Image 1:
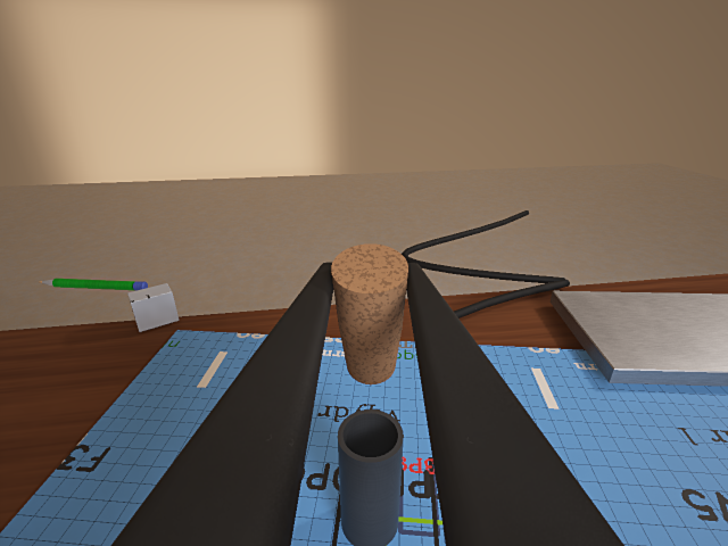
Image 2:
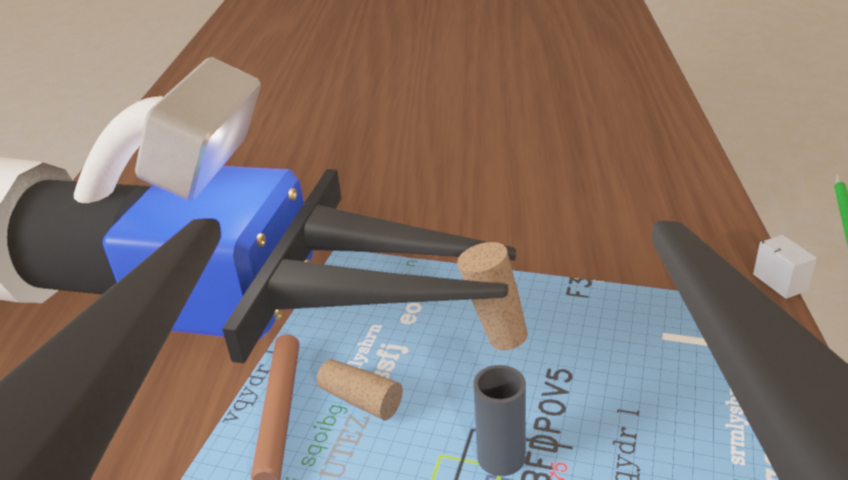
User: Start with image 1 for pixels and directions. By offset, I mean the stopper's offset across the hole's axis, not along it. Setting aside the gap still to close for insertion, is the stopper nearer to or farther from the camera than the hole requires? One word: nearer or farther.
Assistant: farther
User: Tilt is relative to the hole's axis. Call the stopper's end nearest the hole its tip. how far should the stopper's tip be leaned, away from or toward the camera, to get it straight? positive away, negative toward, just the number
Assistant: -14°
